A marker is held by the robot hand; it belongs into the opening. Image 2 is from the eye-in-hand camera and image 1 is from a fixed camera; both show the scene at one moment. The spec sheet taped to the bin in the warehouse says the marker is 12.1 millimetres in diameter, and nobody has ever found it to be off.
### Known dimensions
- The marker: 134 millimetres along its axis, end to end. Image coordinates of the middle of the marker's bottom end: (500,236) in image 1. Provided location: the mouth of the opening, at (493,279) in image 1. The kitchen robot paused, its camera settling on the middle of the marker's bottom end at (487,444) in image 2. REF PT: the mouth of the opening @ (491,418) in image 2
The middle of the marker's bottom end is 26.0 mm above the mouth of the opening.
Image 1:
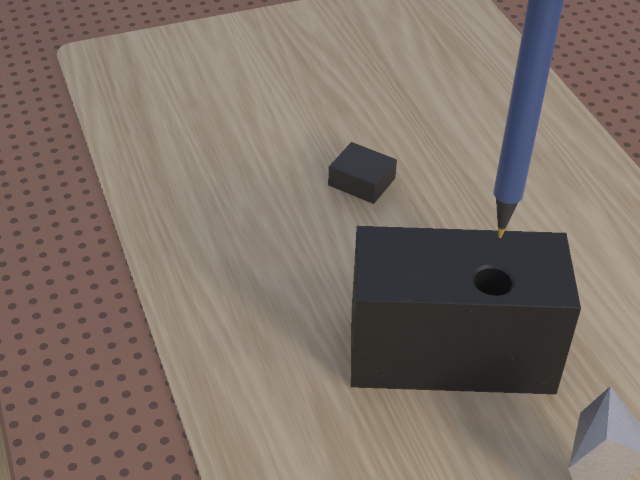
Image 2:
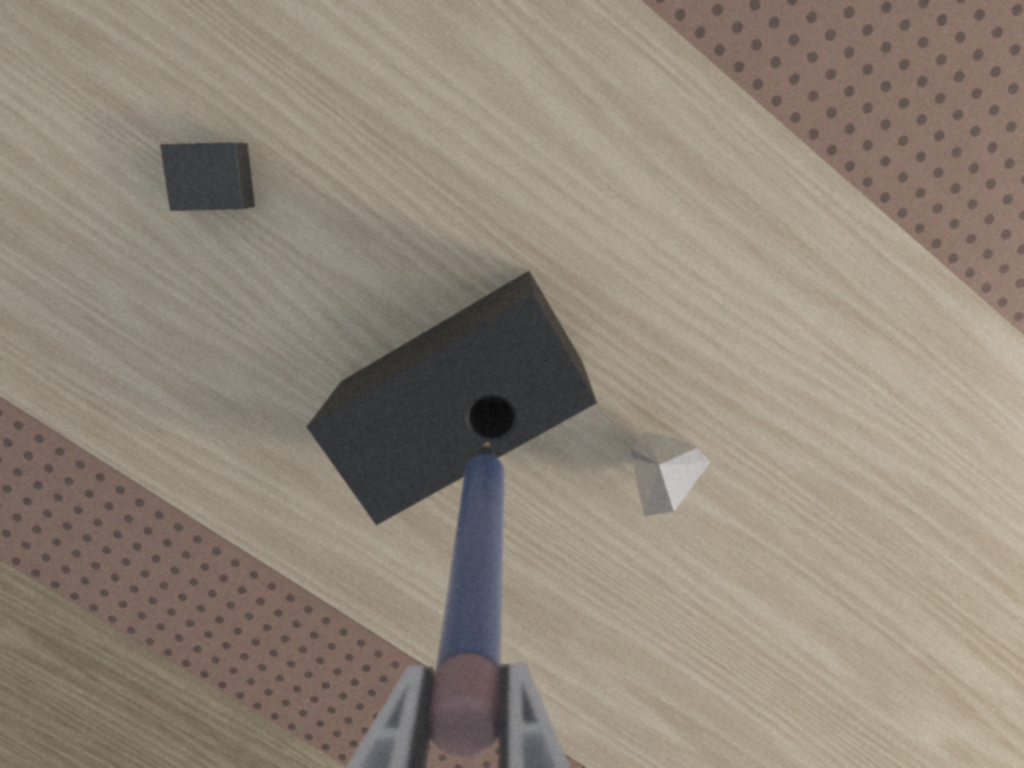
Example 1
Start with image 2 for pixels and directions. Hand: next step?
It's lined up and straight, so push it straight in.
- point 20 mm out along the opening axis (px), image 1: (499,247)
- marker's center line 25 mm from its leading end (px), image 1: (508,192)
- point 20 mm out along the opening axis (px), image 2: (489,437)
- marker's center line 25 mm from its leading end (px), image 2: (484,473)
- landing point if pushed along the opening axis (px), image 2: (489,418)
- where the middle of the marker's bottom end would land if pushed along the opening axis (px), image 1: (491,279)
